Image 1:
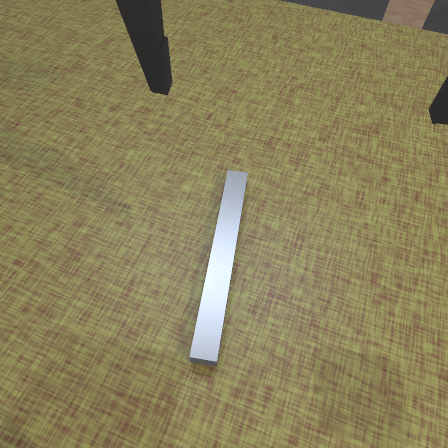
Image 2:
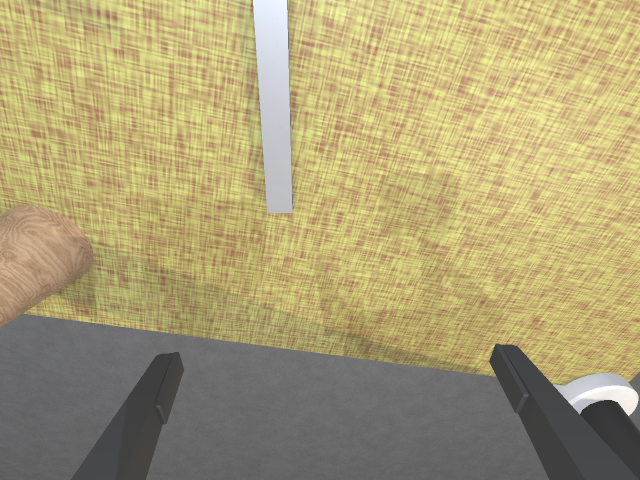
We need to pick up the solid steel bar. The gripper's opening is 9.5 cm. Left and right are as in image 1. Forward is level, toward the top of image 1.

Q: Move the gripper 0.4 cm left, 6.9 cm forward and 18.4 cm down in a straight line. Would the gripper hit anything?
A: No
